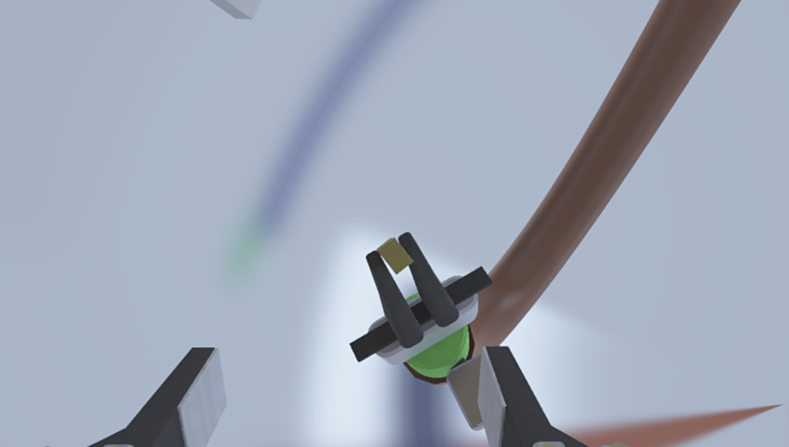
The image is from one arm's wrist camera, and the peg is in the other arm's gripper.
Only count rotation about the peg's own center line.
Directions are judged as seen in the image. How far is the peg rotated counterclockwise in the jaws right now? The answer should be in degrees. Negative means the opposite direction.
9

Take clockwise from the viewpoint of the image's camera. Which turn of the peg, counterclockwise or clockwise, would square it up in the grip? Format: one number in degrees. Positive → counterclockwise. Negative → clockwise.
-9

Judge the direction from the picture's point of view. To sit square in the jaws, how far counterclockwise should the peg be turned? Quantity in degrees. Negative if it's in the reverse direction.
-9
